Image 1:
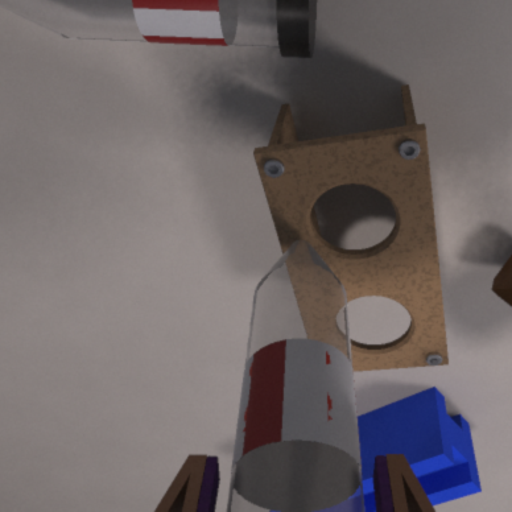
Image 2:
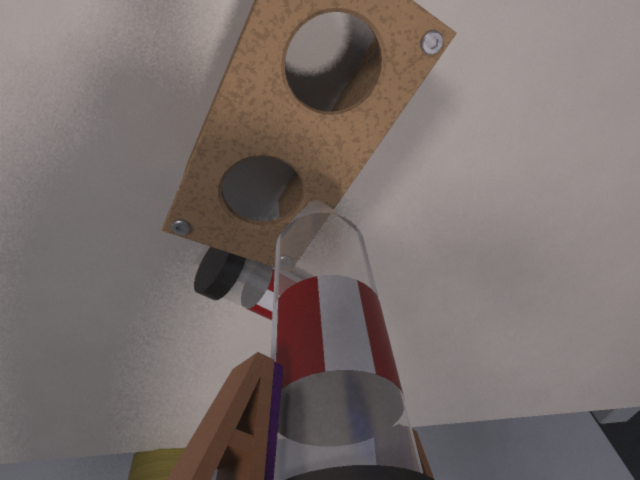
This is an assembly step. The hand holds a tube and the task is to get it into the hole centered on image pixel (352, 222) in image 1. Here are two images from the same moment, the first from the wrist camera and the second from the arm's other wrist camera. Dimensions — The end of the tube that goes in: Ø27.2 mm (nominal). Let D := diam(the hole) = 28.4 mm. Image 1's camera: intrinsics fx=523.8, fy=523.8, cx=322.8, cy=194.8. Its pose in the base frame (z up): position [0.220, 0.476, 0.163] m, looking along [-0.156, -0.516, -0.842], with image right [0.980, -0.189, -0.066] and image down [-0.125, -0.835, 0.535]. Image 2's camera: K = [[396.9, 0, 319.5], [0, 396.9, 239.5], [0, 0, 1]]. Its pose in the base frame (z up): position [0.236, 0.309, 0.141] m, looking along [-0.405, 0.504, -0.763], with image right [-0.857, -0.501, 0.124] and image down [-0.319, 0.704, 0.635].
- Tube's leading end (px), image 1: (301, 247)
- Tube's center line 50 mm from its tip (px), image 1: (298, 372)
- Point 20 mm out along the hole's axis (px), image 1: (351, 262)
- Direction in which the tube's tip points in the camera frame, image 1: [-0.02, -0.54, 0.84]
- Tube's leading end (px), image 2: (316, 208)
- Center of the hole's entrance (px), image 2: (263, 195)
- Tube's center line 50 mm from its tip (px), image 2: (326, 312)
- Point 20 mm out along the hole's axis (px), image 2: (264, 230)
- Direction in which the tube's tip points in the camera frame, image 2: [-0.06, -0.59, 0.80]
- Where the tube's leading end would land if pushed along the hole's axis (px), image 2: (315, 202)
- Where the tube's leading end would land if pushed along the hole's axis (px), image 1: (302, 241)
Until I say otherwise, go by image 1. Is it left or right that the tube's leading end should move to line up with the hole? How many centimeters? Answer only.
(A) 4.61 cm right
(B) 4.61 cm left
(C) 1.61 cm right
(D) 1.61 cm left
C
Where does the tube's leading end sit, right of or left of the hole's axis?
Left
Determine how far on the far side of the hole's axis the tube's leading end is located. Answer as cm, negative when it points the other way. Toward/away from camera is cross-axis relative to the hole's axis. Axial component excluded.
0.97
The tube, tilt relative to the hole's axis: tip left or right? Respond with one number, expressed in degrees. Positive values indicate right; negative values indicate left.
-5
